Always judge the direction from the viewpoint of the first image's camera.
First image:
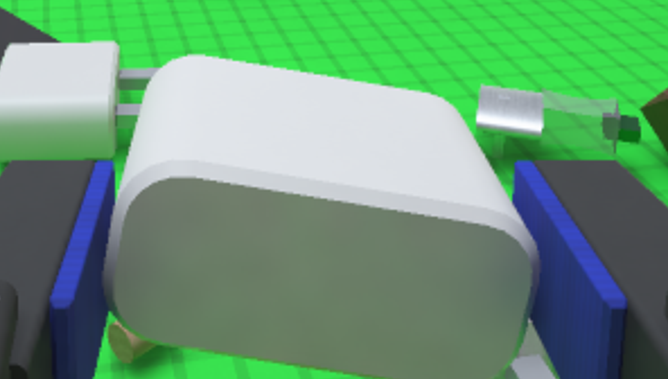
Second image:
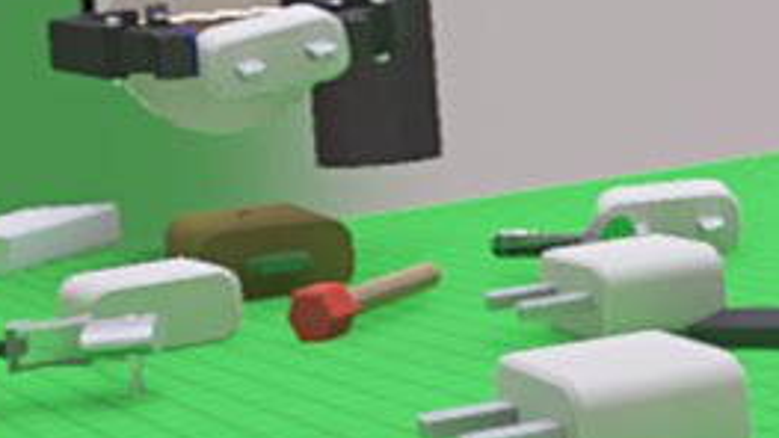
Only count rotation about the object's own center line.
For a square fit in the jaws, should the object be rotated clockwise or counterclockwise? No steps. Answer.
Counterclockwise
